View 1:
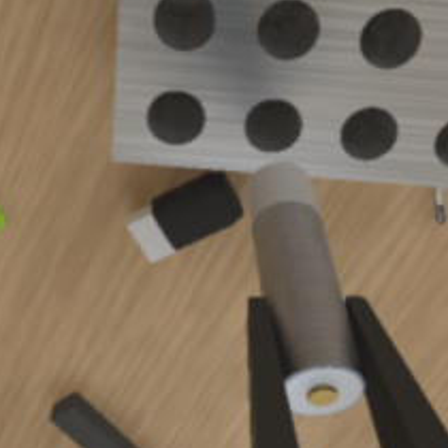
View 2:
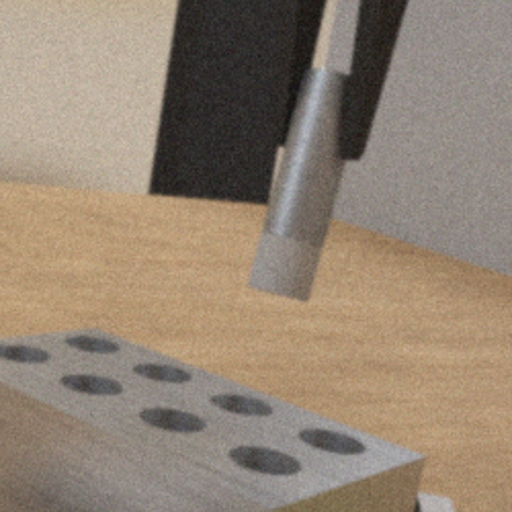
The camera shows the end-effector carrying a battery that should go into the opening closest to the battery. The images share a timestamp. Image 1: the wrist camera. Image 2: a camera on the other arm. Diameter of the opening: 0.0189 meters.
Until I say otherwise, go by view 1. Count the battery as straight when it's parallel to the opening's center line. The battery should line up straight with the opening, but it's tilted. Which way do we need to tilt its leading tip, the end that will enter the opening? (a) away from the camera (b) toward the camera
a
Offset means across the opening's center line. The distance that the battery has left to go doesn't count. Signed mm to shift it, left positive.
-3.8 mm
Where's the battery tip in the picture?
(278, 187)
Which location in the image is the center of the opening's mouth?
(273, 126)
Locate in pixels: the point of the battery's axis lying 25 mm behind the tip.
(291, 251)
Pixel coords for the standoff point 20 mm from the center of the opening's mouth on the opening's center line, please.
(281, 151)
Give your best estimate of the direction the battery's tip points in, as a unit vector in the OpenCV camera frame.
[-0.04, -0.62, 0.78]
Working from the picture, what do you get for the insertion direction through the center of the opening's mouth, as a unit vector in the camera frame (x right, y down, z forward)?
[-0.01, -0.44, 0.90]
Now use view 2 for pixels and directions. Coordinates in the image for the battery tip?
(277, 294)
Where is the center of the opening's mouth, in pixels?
(242, 404)
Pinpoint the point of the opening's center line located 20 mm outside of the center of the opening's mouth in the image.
(253, 339)
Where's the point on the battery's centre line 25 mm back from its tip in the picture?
(299, 211)
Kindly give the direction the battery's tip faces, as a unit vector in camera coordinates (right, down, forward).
[-0.26, 0.97, 0.01]
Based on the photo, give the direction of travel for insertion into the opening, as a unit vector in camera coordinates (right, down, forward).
[-0.15, 0.97, 0.20]
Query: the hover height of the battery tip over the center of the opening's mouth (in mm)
33.8 mm
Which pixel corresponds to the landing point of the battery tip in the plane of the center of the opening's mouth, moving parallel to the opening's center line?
(257, 405)
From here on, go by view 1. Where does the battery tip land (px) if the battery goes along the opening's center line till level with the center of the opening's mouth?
(264, 139)
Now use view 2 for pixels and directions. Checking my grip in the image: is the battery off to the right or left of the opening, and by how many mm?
Right, 4.4 mm
